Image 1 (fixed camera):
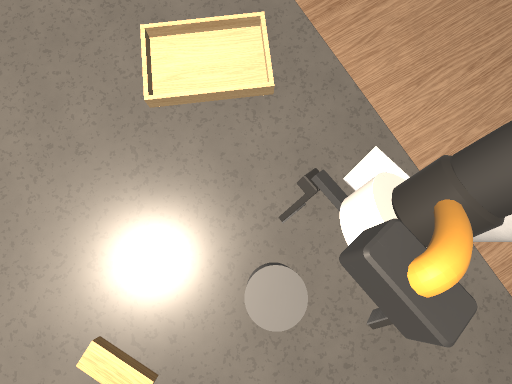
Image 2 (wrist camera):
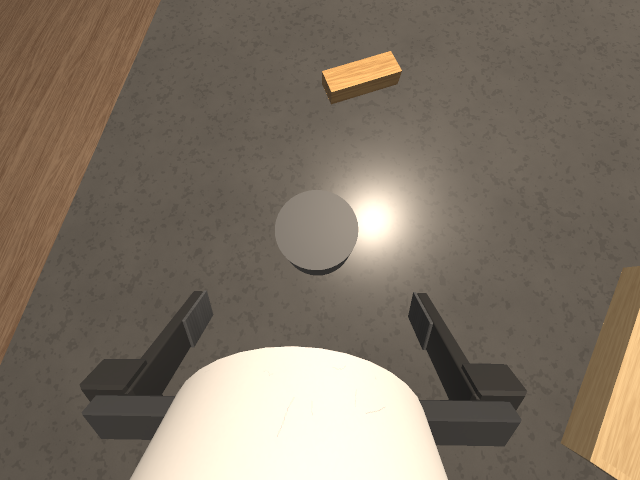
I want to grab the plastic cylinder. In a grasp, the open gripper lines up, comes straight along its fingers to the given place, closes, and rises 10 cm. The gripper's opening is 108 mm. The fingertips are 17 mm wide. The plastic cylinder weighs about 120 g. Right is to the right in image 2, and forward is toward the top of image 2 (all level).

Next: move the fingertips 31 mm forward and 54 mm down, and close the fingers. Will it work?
No.

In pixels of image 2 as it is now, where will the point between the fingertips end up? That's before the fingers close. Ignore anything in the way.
(313, 261)

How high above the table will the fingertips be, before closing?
27 mm

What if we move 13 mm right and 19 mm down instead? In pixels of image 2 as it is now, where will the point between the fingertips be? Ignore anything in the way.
(331, 302)

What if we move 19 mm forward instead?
(310, 268)

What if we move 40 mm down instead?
(312, 302)

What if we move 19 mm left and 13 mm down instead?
(278, 303)

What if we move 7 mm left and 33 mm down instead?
(301, 302)

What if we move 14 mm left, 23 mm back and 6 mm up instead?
(280, 351)

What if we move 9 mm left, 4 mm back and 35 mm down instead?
(299, 308)

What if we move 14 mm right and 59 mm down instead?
(332, 302)
